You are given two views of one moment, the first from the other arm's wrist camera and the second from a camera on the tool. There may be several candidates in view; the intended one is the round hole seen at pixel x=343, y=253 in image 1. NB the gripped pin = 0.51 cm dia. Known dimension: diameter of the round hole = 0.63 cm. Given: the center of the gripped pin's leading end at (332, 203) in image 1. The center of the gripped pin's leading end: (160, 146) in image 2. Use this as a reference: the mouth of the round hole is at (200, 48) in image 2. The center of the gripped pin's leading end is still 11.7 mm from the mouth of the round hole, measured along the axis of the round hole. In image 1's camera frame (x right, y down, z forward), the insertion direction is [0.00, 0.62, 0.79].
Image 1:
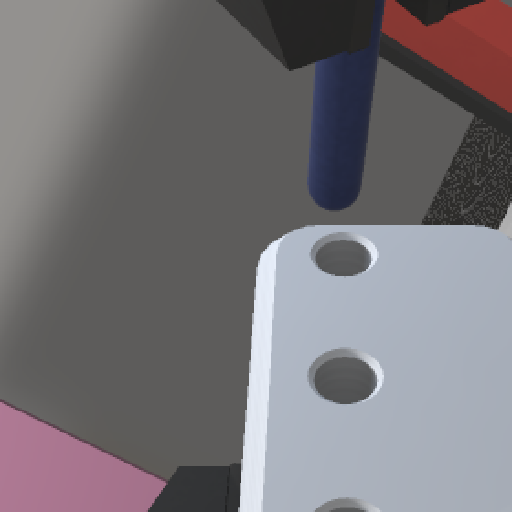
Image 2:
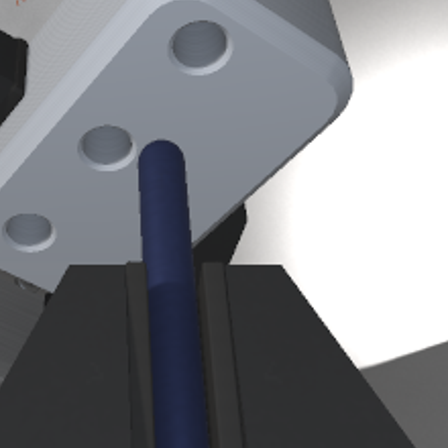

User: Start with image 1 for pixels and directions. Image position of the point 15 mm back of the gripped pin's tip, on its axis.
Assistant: (346, 62)

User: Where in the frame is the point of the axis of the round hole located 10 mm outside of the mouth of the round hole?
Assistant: (345, 176)

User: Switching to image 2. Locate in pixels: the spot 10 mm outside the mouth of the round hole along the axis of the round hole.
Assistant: (207, 102)

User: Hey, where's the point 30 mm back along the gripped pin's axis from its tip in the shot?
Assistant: (175, 386)

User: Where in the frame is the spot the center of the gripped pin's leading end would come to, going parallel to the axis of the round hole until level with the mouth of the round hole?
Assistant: (155, 82)

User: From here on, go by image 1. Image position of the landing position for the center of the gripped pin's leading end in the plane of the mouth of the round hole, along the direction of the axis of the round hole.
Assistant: (331, 294)

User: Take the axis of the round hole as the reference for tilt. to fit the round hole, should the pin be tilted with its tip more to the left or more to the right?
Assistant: right

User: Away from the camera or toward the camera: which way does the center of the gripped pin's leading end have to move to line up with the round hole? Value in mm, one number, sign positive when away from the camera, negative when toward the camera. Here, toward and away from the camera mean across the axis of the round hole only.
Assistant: +7

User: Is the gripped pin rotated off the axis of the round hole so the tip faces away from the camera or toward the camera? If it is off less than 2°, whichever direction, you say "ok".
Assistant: Away

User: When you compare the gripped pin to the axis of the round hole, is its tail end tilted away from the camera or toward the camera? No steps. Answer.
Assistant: Toward

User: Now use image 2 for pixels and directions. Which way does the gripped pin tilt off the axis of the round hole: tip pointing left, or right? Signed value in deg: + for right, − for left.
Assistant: +0.6
